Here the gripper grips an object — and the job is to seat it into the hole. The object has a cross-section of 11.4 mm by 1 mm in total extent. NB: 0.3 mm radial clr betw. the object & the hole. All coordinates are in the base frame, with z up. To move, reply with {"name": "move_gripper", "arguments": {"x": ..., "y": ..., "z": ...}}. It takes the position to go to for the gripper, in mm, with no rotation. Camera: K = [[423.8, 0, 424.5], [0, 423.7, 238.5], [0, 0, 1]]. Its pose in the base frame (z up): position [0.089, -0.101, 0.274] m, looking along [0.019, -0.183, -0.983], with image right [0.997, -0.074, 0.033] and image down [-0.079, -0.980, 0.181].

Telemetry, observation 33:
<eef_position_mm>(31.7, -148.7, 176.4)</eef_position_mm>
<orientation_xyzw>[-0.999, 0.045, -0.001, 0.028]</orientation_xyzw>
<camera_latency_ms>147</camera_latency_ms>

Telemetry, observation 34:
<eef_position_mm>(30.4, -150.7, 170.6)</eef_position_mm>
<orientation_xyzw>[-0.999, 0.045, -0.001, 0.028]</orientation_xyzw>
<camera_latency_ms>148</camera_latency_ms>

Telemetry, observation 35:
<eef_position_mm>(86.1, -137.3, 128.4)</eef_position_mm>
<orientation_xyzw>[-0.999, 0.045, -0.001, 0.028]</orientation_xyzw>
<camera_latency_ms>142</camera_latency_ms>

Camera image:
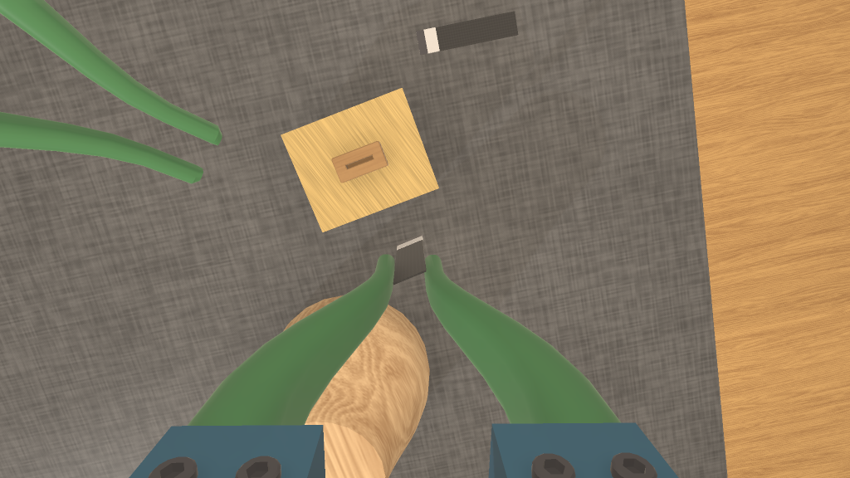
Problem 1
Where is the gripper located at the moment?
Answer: (86.1, -137.3, 128.4)

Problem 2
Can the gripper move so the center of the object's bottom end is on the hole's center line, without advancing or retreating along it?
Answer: {"name": "move_gripper", "arguments": {"x": 67.7, "y": -102.7, "z": 128.4}}

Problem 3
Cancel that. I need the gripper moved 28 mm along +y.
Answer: {"name": "move_gripper", "arguments": {"x": 86.1, "y": -109.3, "z": 128.4}}
